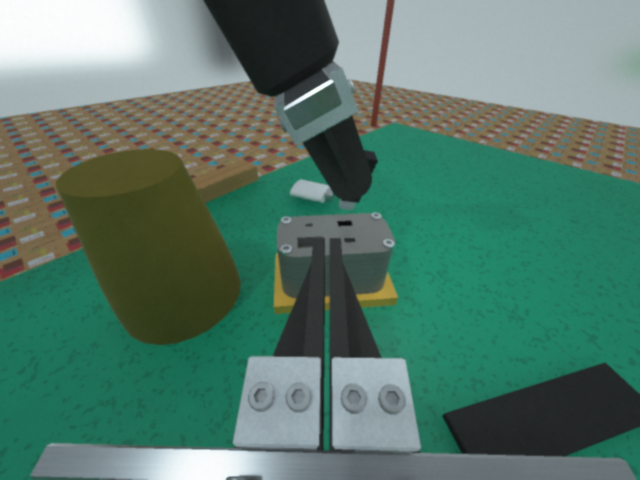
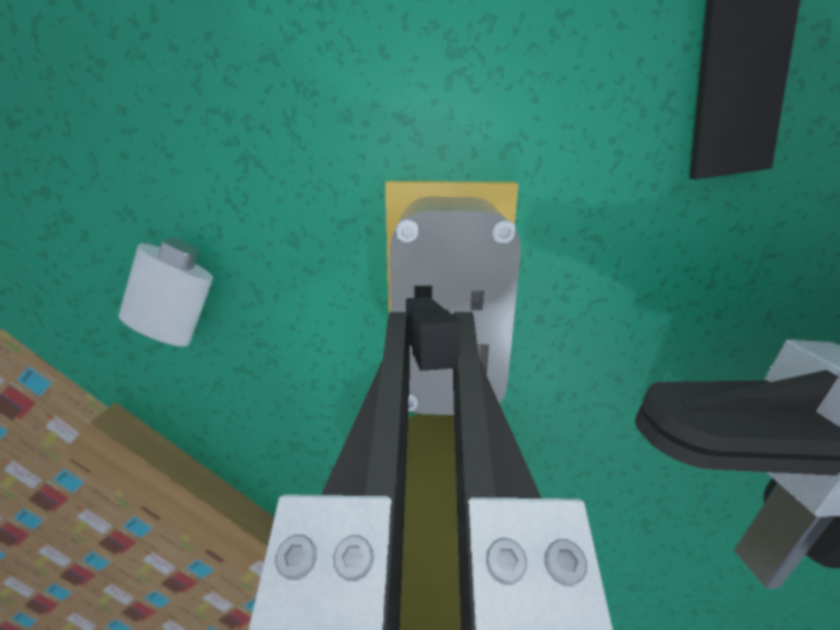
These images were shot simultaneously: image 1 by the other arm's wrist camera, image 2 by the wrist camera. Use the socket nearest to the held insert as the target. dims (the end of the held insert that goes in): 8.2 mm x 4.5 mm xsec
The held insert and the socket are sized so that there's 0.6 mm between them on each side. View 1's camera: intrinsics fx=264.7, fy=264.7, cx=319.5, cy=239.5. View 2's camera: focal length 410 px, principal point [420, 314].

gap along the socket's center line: 11.3 mm
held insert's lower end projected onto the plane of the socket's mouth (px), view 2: [417, 299]
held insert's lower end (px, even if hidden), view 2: [415, 313]
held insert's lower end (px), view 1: [345, 206]
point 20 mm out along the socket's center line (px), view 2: [421, 325]
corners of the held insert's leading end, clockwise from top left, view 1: [339, 203], [351, 205], [352, 209], [340, 208]
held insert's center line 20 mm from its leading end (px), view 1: [356, 181]
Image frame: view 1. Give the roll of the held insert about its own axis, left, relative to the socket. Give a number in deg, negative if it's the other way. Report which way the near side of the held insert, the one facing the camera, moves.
-1
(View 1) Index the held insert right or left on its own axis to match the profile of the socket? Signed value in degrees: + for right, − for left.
-1
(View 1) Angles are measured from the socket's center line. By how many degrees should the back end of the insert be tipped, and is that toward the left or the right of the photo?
14°, toward the left.
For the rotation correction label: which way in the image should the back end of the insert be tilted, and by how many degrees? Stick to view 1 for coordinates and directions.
Left, 14°
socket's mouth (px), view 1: [344, 223]
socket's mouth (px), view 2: [423, 299]
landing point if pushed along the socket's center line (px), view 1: [344, 221]
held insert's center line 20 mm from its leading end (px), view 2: [426, 328]
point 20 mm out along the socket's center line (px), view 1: [347, 196]
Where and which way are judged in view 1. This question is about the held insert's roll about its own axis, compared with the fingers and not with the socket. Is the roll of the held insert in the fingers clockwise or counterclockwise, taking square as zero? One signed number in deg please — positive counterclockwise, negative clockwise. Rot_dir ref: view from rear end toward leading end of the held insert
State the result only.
1
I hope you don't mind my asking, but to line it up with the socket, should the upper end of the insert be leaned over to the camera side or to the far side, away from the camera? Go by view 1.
Far side
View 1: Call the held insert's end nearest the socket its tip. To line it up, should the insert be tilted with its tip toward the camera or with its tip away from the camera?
Tilt it 7° with its tip toward the camera.
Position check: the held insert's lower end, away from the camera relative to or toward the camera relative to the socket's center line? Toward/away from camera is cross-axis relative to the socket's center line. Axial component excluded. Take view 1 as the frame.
away
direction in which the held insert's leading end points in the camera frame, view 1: [-0.23, 0.64, 0.73]
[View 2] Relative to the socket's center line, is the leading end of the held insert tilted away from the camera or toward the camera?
away
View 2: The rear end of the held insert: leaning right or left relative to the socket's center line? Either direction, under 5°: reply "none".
right
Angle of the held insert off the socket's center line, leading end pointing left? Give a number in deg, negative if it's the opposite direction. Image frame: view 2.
9
